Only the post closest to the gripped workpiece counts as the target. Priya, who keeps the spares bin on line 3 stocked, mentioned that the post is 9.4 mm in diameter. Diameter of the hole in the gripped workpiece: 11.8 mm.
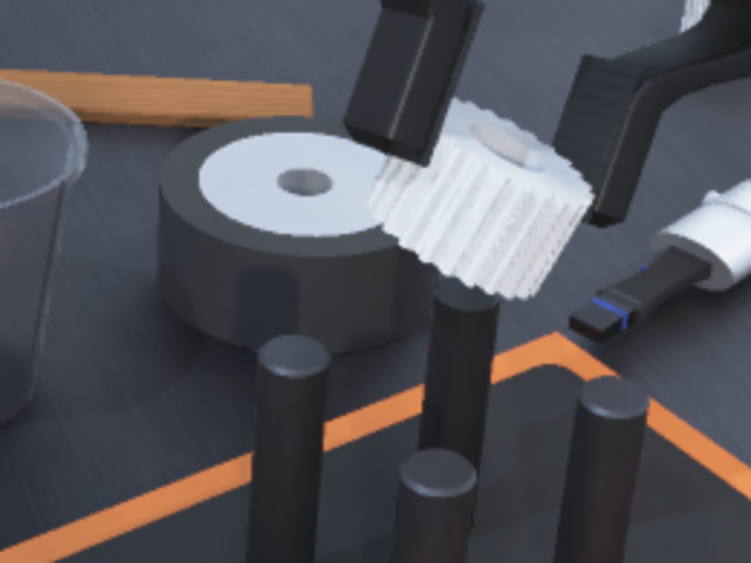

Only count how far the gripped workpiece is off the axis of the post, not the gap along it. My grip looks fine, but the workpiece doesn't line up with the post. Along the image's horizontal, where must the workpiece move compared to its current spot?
To the right of it.

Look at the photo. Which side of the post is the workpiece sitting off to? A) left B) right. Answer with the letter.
A

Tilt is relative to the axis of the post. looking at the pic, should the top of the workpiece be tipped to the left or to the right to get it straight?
left

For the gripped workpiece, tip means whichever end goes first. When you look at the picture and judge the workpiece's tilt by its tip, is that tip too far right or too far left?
The tip is too far left.

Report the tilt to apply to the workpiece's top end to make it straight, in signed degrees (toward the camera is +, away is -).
+11°

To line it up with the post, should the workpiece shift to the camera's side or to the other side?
the other side
